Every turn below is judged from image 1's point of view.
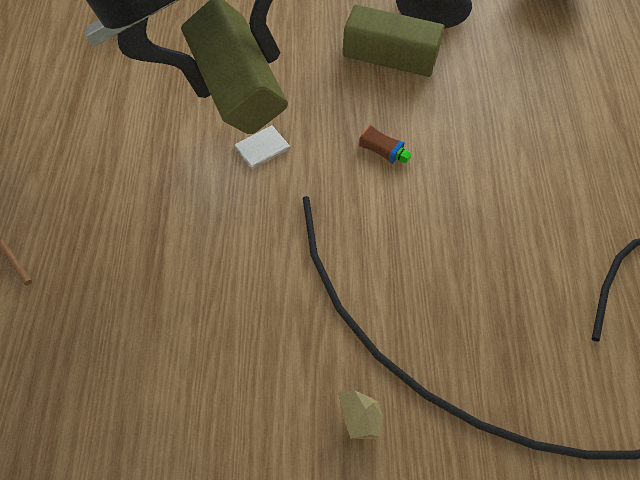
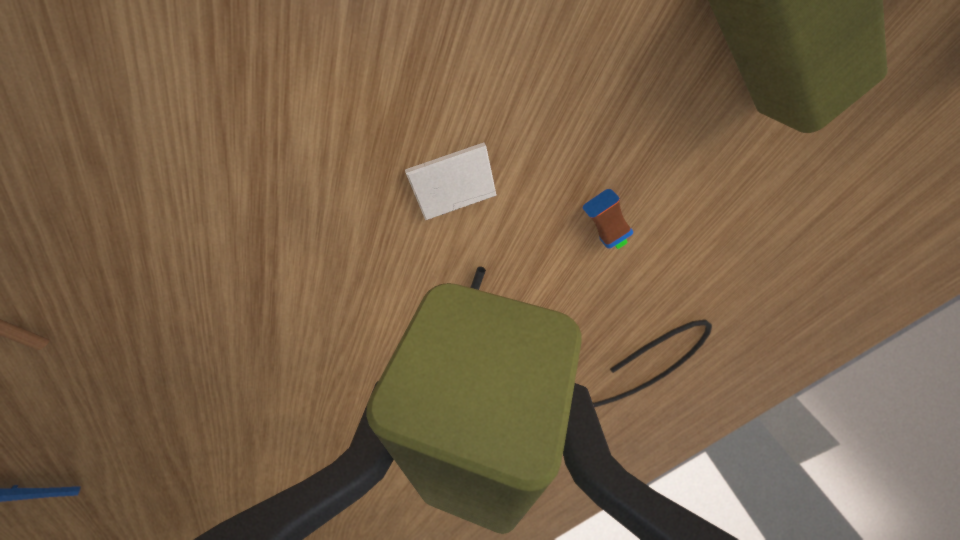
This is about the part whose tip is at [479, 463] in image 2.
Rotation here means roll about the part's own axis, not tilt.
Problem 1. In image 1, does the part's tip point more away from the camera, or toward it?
toward

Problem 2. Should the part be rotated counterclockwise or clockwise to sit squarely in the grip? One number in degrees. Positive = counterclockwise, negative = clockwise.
-17

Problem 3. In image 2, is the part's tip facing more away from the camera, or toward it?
away
